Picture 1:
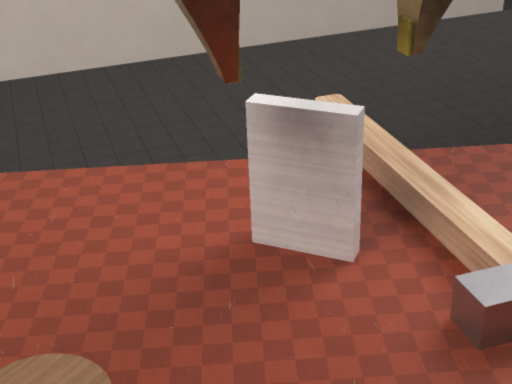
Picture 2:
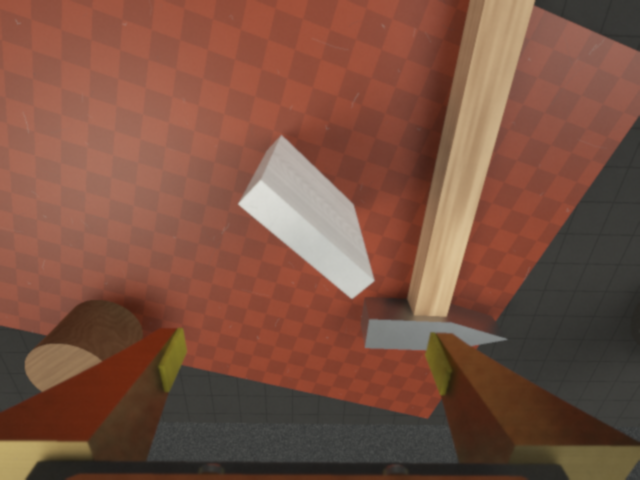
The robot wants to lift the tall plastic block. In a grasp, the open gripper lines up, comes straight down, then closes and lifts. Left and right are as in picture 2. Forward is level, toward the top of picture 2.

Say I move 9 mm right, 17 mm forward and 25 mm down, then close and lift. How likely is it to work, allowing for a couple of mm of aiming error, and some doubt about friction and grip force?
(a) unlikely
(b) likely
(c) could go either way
c
